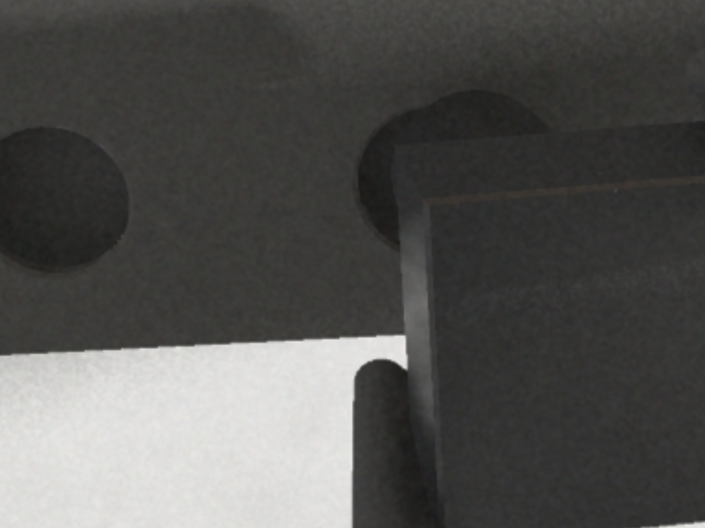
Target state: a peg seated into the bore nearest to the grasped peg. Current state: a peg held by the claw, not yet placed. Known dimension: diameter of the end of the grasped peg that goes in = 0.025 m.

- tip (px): [474, 171]
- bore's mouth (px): [436, 183]
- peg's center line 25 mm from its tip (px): [508, 218]

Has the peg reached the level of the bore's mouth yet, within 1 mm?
no
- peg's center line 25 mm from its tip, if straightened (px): [491, 237]
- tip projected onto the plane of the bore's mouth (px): [468, 151]

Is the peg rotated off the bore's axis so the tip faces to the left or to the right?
left

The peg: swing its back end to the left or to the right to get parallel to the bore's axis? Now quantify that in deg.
left, 6.2°

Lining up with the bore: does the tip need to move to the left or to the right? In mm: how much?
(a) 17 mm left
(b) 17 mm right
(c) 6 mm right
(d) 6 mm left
d

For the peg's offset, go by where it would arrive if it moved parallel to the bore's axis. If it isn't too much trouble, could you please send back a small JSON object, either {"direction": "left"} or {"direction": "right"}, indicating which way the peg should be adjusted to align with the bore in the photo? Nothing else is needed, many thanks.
{"direction": "left"}

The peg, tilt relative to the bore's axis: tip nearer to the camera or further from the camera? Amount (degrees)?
further, 4.6°

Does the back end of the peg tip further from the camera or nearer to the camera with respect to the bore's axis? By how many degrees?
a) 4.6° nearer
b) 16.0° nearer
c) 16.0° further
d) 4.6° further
a

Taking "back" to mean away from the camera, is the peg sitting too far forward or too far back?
too far forward
